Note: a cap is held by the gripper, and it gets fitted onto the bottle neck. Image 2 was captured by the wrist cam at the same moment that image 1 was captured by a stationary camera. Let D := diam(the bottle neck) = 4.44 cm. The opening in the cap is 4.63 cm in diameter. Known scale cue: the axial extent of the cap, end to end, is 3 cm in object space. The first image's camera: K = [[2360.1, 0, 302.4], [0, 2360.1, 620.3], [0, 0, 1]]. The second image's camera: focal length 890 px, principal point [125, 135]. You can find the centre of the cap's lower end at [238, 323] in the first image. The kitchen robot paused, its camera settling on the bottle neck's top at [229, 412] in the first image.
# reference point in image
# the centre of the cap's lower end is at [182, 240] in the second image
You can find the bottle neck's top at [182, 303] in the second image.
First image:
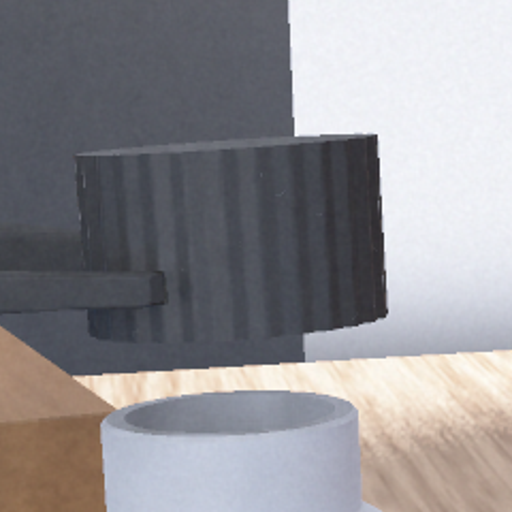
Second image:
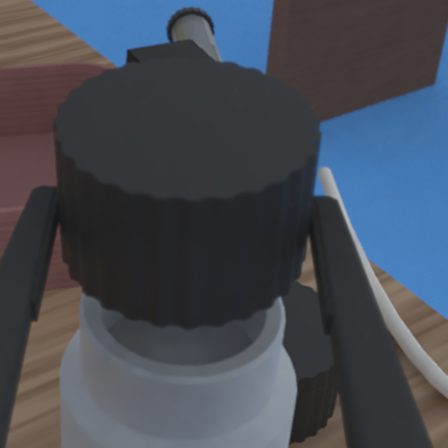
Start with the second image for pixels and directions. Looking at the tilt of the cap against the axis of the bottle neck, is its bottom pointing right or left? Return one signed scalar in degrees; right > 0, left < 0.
+1
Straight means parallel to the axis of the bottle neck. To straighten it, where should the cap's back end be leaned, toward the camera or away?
It should be leaned away from the camera.
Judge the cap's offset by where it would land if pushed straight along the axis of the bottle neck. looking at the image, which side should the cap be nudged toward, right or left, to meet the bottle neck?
right
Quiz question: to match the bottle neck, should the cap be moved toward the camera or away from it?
Toward it
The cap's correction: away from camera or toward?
Toward the camera.
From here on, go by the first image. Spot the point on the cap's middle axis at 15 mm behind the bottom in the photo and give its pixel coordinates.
[232, 234]
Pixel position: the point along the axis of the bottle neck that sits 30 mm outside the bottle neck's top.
[220, 236]
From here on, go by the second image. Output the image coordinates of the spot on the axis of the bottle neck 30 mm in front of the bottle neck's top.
[189, 189]
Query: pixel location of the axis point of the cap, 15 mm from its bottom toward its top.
[184, 183]
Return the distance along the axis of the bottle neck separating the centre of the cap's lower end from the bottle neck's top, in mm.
15.2
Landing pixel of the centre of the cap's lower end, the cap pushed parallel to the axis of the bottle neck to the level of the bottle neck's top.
[178, 296]
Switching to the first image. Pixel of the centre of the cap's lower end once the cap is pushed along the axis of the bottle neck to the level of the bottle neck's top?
[243, 412]
